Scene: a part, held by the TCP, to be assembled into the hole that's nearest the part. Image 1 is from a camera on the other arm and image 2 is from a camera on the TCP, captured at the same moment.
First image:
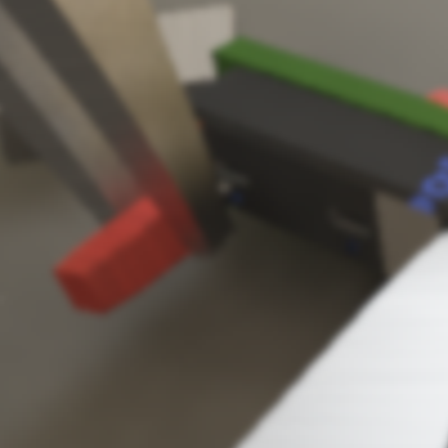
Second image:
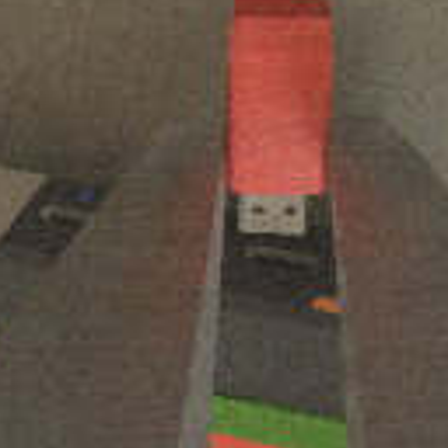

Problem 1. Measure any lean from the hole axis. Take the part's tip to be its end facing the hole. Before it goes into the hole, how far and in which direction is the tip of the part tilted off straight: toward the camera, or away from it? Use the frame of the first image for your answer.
4° toward the camera

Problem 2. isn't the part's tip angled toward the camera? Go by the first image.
yes

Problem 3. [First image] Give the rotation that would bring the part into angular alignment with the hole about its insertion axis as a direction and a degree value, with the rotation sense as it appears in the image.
clockwise 17 deg

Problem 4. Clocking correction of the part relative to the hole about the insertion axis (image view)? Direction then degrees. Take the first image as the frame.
CW 17 deg

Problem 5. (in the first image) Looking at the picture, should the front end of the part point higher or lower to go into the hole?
lower

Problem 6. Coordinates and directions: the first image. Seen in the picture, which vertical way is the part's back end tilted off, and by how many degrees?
Down, 6°

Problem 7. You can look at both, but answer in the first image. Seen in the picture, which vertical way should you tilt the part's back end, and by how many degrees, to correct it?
Up, 6°
